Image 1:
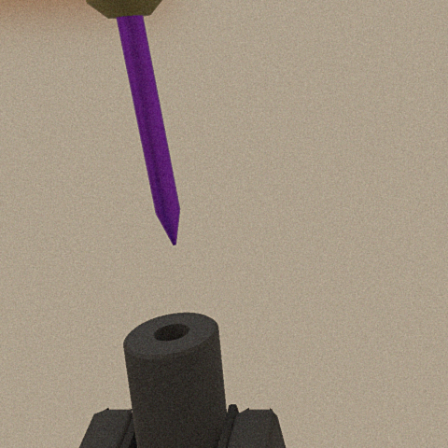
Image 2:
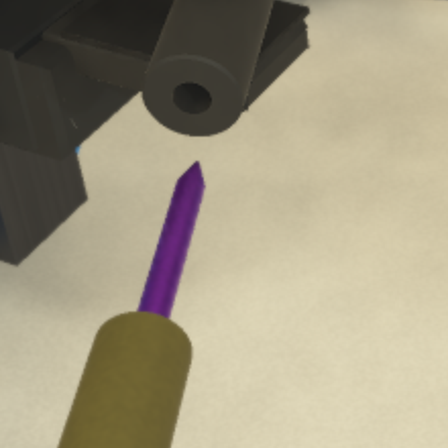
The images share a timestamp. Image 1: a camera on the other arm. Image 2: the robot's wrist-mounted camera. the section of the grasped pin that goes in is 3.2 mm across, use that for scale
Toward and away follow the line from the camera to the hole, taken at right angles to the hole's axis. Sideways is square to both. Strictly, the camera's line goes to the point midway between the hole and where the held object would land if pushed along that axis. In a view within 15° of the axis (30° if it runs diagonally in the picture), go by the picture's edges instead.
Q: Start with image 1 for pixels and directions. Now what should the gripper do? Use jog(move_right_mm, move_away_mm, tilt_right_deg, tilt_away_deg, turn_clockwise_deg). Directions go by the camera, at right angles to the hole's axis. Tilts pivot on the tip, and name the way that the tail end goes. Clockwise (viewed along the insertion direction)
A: jog(-1.6, -2.4, 4, -5, 0)
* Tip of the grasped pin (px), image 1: [174, 244]
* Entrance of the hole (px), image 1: [171, 332]
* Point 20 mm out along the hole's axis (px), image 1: [155, 190]
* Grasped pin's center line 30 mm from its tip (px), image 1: [129, 17]
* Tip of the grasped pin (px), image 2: [197, 162]
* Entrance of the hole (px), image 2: [191, 98]
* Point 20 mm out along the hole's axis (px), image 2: [154, 208]
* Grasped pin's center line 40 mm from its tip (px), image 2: [126, 409]
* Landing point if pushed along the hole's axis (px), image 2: [216, 101]
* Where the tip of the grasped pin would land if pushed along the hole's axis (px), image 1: [183, 321]
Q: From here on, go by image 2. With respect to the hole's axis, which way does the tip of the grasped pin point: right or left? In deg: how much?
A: Left, 1°
